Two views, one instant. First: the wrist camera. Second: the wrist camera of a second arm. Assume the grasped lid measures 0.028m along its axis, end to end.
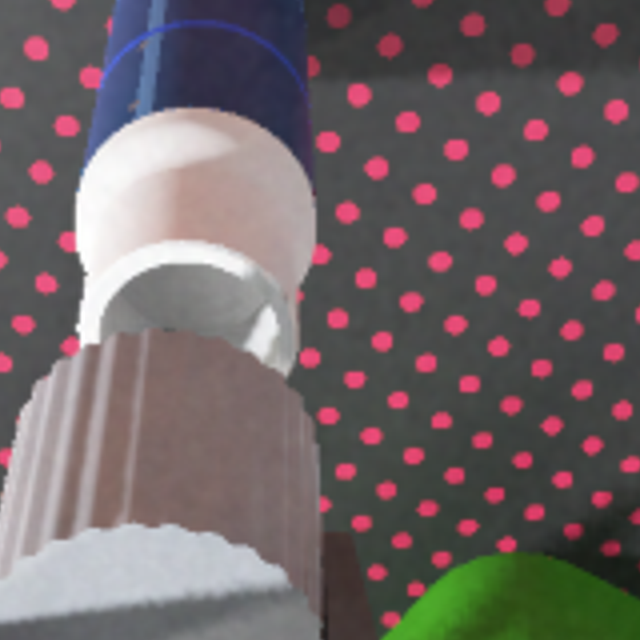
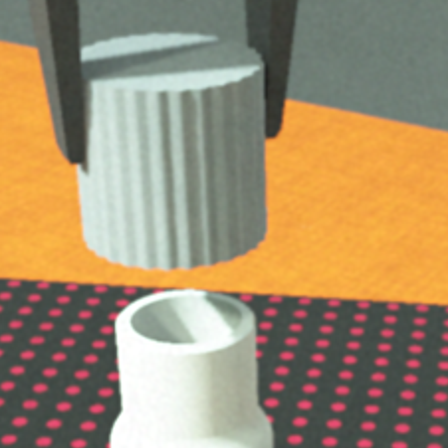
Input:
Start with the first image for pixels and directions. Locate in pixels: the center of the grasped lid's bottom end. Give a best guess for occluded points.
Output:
[168, 455]
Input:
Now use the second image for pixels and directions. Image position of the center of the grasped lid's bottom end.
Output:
[176, 232]
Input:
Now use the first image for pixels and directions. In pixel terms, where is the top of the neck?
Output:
[189, 339]
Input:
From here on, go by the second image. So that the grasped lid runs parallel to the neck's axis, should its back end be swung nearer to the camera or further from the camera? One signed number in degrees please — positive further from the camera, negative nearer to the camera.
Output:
0
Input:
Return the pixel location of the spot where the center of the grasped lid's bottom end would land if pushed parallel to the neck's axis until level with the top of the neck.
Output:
[181, 326]
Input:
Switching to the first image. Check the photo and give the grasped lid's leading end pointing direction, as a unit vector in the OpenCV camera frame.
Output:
[-0.05, -0.61, 0.79]
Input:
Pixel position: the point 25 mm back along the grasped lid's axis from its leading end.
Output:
[153, 630]
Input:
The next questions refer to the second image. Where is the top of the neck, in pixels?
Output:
[186, 319]
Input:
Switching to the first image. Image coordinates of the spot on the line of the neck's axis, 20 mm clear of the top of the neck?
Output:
[181, 452]
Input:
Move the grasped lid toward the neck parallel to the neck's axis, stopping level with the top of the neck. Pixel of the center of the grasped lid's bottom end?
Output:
[175, 358]
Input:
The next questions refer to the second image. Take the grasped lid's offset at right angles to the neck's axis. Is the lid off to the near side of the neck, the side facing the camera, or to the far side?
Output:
near
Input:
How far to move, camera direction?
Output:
2.7 mm away from the camera.
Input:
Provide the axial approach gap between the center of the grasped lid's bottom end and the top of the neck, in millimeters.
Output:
17.2 mm
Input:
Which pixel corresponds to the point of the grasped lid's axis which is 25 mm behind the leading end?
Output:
[167, 82]
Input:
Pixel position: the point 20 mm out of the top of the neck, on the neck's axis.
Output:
[180, 209]
